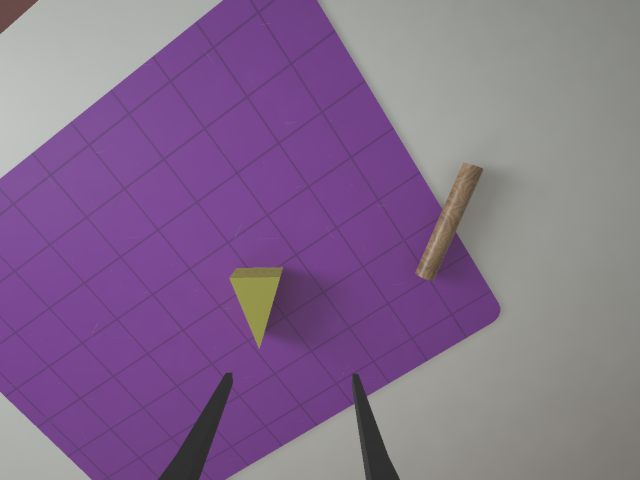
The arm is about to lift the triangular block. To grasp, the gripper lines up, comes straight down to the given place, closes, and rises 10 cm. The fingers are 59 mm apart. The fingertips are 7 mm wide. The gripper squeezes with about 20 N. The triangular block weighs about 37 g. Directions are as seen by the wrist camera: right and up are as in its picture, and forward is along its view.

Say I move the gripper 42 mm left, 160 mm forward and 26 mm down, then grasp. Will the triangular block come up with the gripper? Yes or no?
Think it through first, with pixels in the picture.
Open fingertips: (232, 337) and (293, 337)
Their height above the table: 7 mm
Way in: clear.
The fingers overlap it by 21 mm from their tips.
Width at the pads: 2 mm
Once gripped, the pads press on it about 20° from head-on.
Weight: about 37 g
Center of mass: (258, 296), 44 mm horizontally from the middle of where it's gripped
The pads can hold that.
Answer: Yes
